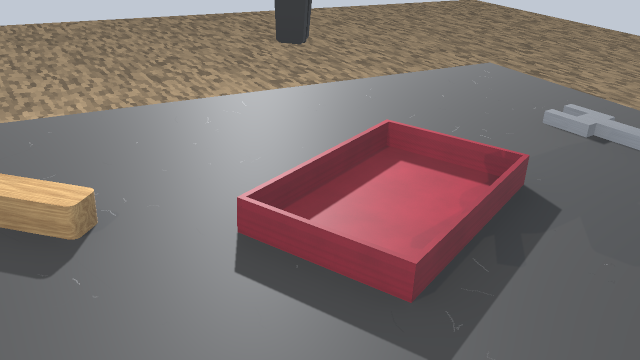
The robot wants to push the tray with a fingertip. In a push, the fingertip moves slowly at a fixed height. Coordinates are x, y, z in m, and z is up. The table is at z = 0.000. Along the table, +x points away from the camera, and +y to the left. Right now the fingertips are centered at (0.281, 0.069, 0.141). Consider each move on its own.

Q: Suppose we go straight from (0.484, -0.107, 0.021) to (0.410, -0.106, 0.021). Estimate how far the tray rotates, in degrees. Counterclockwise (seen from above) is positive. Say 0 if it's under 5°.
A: -18

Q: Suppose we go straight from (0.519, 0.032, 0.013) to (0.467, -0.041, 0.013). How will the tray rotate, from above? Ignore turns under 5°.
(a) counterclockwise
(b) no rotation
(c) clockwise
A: c

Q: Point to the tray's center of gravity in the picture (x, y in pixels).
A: (395, 197)
